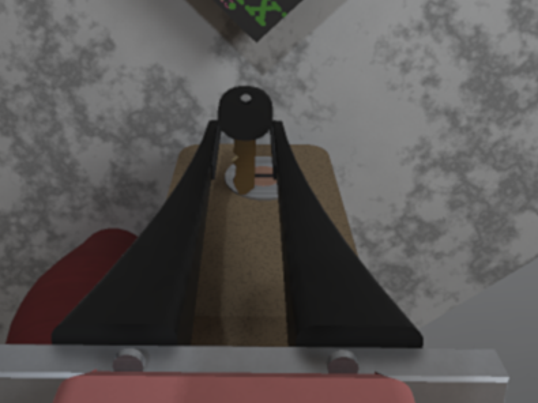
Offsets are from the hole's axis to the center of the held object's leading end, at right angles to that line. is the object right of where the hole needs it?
no
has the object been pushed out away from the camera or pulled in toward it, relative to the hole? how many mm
pulled in toward the camera, 12.0 mm
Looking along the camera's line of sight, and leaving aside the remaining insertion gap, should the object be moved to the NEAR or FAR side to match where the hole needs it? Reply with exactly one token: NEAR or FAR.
FAR
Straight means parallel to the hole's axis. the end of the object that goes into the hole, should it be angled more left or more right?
right
